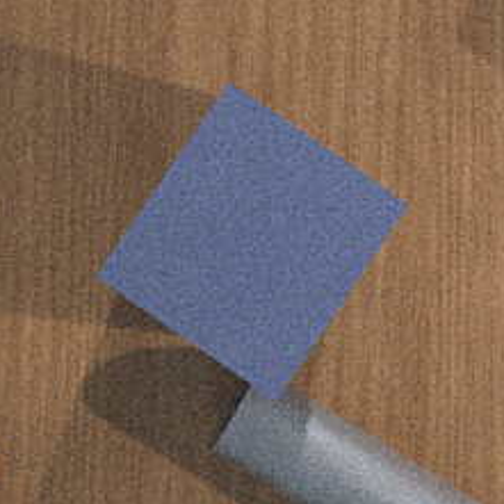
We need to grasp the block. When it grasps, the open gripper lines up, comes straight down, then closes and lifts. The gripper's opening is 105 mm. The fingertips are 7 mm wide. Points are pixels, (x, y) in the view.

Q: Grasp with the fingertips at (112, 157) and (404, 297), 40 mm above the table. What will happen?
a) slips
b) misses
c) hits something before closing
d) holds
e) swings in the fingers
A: d
